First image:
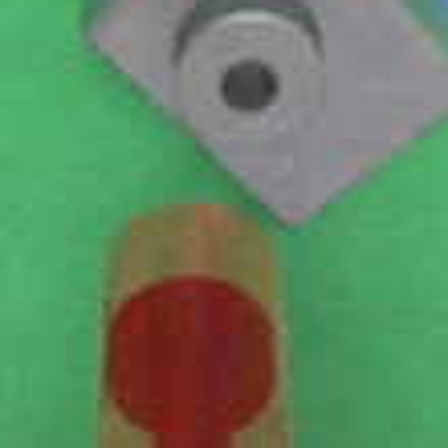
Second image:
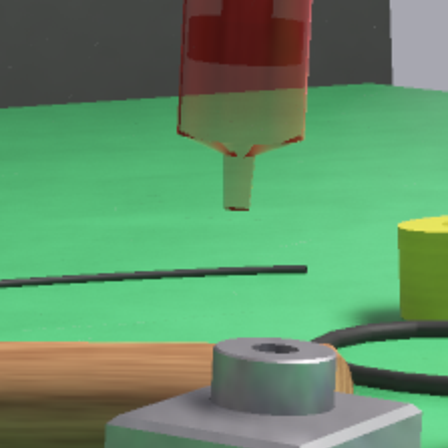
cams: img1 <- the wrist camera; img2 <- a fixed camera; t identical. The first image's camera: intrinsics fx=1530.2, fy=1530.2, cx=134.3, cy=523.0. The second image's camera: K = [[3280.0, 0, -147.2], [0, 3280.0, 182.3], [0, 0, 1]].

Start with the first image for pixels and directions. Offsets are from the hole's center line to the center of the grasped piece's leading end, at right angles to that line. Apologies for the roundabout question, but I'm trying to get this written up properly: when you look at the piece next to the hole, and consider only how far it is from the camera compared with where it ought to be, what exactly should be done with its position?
Move it closer to the camera

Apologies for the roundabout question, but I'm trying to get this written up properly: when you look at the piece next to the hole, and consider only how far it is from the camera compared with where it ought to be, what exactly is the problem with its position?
It's too far from the camera
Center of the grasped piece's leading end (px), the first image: (188, 214)
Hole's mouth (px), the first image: (249, 86)
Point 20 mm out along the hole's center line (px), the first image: (255, 179)
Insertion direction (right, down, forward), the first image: [0.02, -0.72, 0.69]
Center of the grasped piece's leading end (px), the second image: (236, 209)
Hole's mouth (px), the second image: (275, 348)
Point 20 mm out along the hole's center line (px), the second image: (282, 218)
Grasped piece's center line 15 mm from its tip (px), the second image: (241, 112)
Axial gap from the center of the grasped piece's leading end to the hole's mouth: 20.3 mm
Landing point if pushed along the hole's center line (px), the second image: (229, 339)
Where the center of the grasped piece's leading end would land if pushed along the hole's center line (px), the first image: (187, 119)

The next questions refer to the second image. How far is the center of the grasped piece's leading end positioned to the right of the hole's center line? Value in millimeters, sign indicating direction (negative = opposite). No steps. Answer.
-6.9

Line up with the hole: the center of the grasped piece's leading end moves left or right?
Right
